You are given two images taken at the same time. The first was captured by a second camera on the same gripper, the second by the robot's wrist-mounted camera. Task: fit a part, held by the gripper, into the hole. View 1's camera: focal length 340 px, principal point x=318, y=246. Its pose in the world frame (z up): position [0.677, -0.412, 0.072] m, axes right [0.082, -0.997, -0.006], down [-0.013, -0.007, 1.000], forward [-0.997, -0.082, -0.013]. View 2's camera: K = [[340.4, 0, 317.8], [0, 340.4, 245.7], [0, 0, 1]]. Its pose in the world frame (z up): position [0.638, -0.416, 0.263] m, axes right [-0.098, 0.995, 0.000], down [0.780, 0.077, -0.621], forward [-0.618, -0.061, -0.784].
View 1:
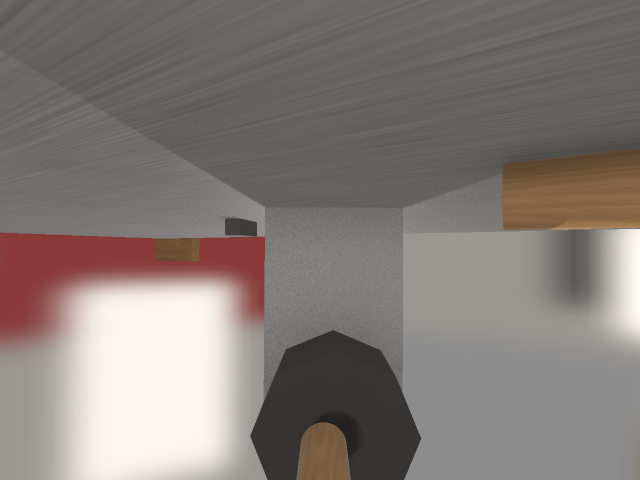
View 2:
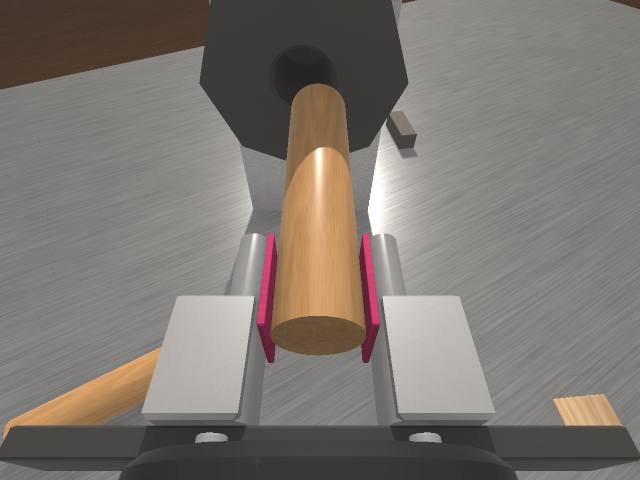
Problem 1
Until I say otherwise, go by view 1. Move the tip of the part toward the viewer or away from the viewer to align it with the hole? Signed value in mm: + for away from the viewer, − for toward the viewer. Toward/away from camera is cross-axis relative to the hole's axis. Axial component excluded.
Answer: +5.5
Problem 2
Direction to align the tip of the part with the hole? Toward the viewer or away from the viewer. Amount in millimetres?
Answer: 5.5 mm away
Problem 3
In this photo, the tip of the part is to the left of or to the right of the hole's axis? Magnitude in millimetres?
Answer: 7.2 mm left
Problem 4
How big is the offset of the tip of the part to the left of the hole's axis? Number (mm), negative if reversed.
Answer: +7.2
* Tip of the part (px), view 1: x=323, y=445
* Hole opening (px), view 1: x=336, y=438
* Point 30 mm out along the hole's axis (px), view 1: x=338, y=471
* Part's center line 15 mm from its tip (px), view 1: x=323, y=462
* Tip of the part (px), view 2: x=318, y=110
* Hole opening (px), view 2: x=303, y=81
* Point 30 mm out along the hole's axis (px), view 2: x=301, y=115
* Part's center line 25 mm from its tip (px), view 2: x=318, y=142
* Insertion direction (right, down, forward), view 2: [0.00, -0.78, 0.62]
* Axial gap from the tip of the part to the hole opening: 16.5 mm
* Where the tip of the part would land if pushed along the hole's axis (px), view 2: x=318, y=92
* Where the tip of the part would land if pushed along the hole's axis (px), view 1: x=323, y=429
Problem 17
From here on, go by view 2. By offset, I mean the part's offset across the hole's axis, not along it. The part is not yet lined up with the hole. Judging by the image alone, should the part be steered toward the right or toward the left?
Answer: Toward the left
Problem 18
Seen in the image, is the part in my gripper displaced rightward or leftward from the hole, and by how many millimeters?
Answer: Rightward, 7.6 mm
